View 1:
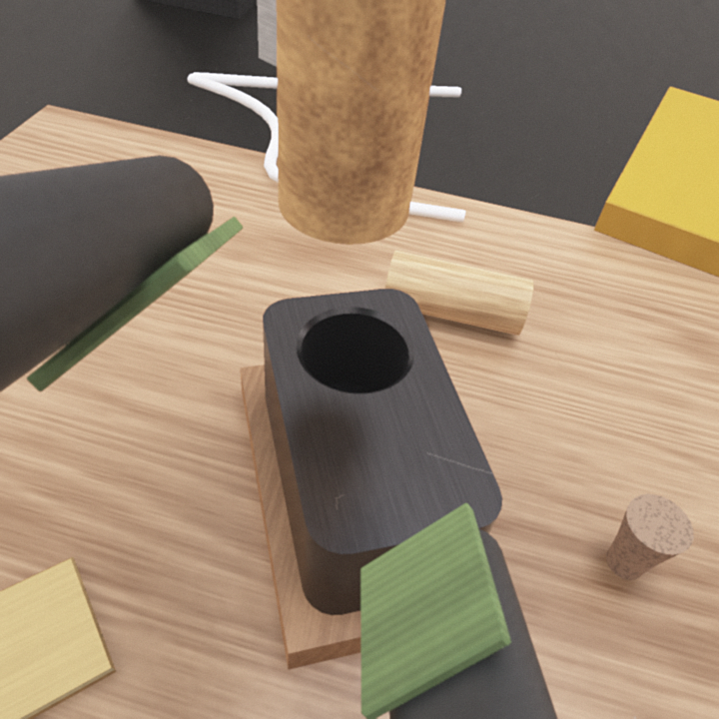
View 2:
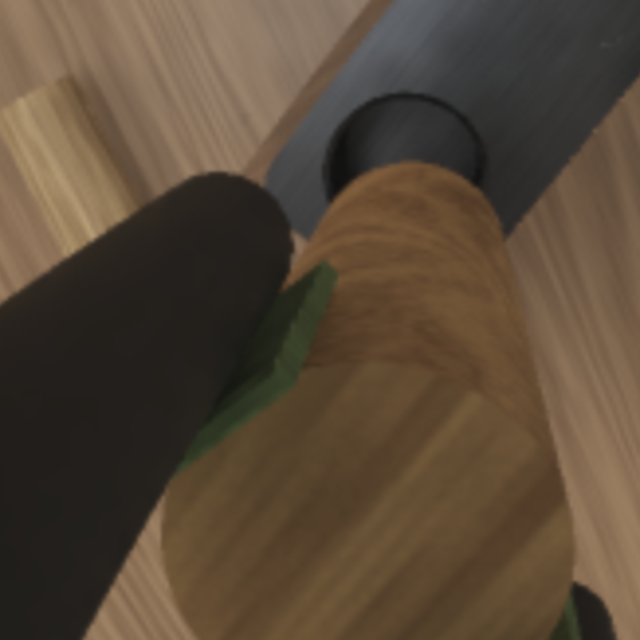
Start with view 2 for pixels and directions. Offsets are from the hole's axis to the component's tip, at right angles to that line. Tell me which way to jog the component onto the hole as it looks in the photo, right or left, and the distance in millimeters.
Left, 2.3 millimeters
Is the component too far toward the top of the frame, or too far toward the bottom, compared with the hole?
Too far toward the bottom
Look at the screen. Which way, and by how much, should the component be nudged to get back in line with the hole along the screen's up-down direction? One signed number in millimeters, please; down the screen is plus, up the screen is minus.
-5.9 mm
